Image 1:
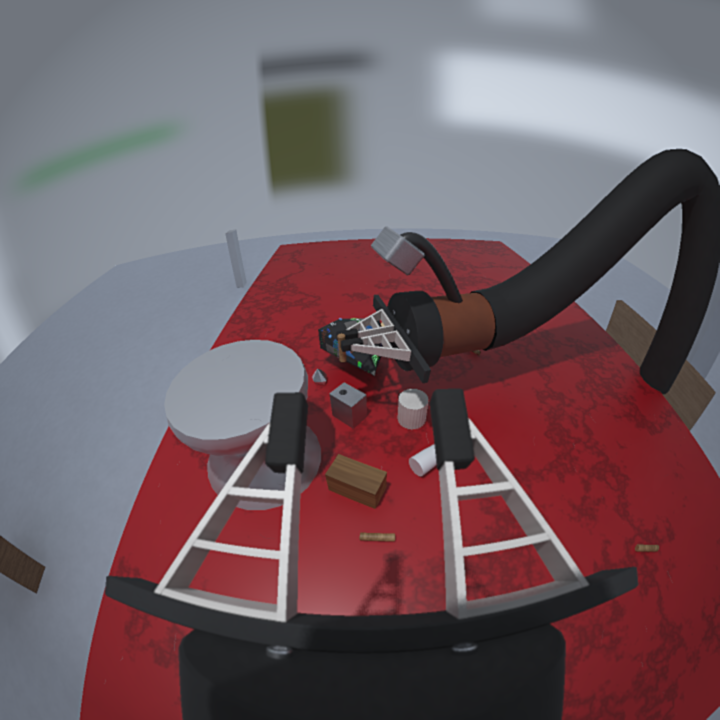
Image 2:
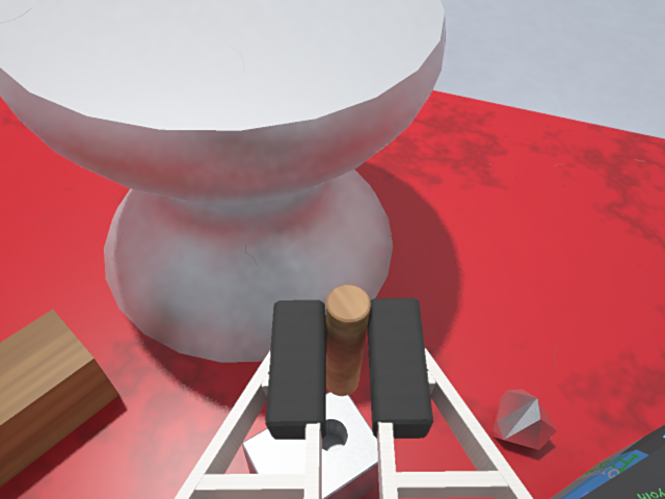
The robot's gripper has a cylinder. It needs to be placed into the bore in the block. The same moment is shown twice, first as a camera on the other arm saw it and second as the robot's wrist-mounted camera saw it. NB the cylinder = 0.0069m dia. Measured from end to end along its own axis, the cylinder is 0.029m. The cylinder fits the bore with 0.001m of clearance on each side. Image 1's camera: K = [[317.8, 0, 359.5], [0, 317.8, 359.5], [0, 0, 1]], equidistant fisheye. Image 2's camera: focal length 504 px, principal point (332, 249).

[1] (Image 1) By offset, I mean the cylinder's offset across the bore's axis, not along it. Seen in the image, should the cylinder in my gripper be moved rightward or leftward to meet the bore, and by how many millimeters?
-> Leftward, 3.1 mm

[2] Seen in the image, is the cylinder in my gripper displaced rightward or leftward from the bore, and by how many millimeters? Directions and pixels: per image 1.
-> Rightward, 3.1 mm

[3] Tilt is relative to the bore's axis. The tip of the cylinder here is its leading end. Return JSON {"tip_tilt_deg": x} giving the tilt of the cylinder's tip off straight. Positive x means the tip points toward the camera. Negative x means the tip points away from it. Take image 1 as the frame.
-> {"tip_tilt_deg": -2}

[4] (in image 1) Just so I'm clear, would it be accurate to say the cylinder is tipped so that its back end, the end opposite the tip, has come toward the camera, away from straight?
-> Yes
